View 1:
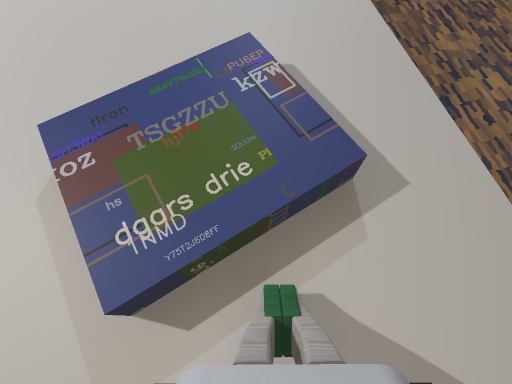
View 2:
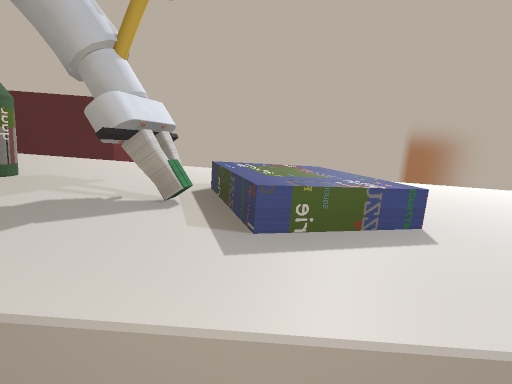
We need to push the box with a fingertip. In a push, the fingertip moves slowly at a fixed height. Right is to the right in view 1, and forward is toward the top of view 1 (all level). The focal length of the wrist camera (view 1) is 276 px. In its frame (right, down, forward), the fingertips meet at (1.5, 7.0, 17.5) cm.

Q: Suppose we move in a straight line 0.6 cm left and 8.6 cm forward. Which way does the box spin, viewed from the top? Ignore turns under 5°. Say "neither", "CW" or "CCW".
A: CCW

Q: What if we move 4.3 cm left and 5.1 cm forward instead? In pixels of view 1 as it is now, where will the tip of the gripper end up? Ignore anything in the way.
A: (216, 226)
